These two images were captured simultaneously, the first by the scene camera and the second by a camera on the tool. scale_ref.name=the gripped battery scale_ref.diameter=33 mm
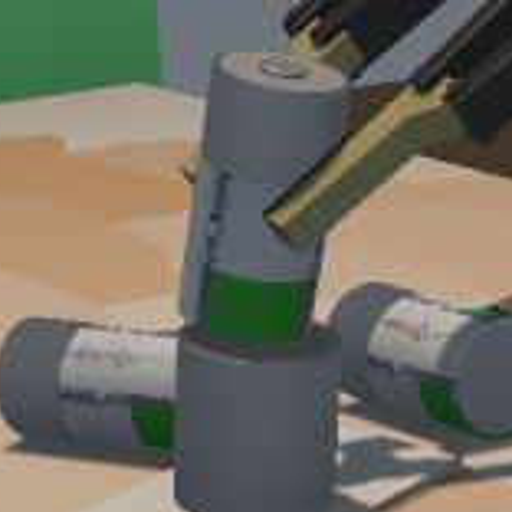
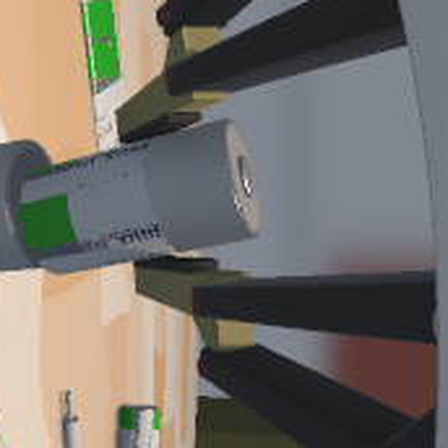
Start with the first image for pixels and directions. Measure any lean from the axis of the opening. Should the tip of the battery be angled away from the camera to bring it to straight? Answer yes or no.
no
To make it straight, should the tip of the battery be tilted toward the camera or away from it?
The tip should be tilted 3° toward the camera.
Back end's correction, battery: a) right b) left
b
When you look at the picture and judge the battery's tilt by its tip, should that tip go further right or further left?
The tip should go further right.
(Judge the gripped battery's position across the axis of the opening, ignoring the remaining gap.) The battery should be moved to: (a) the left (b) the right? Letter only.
b
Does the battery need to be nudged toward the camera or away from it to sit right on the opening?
Toward it
